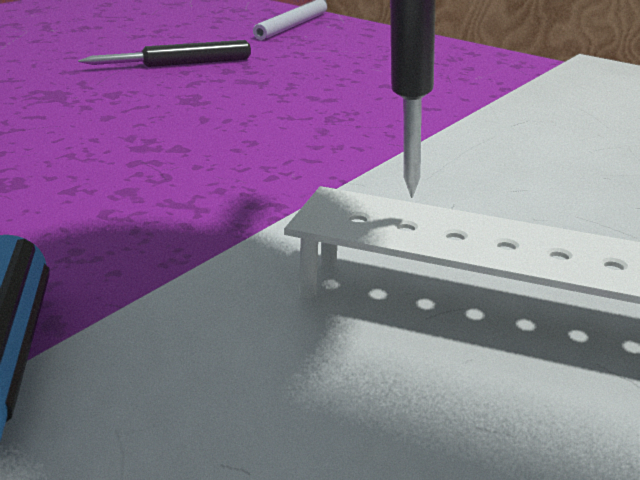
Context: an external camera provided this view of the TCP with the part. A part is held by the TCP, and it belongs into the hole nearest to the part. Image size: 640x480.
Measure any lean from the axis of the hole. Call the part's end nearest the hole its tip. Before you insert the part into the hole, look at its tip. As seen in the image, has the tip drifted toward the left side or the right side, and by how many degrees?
The right side, 4 degrees

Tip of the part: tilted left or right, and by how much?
Right by 4°

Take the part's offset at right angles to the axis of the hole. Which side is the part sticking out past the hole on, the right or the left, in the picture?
right

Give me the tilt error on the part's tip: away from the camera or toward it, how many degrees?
Away from the camera, 12°

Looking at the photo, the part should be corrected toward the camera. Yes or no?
Yes

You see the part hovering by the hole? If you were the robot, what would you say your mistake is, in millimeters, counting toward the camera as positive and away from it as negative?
-3.6 mm

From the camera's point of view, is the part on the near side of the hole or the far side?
The far side.
